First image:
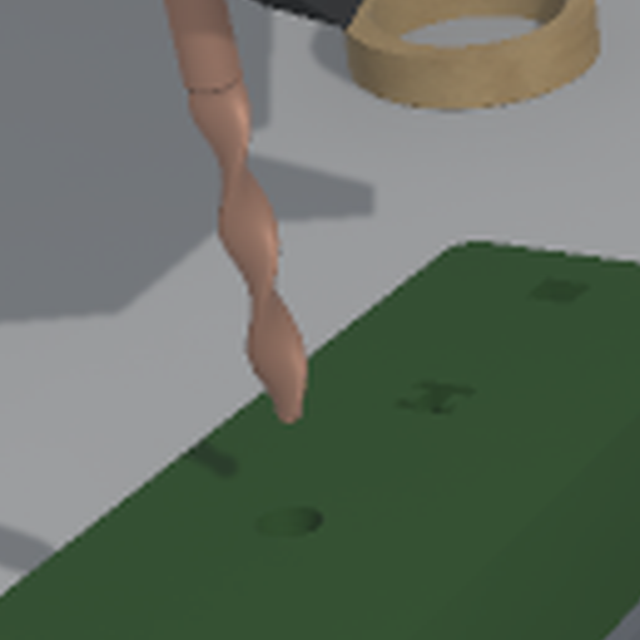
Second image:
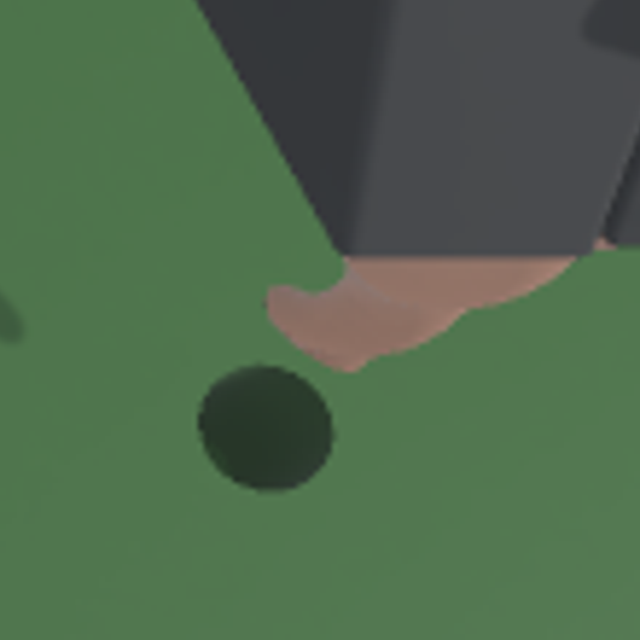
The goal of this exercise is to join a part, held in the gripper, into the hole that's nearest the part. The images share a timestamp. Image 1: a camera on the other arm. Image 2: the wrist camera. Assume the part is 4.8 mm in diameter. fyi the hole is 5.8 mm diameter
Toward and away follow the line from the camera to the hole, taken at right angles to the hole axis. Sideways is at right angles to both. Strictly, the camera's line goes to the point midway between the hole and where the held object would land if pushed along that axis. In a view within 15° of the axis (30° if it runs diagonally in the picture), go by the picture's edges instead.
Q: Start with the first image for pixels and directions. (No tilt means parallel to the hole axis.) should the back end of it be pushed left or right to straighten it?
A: right
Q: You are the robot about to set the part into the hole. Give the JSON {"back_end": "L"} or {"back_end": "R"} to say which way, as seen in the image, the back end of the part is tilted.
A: {"back_end": "L"}
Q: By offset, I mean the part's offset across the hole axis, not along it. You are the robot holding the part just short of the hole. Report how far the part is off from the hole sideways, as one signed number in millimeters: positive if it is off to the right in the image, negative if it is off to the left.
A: +0.8 mm
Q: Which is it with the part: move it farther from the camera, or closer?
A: Move it closer to the camera, 2.2 mm.
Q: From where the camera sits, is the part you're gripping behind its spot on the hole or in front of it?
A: Behind
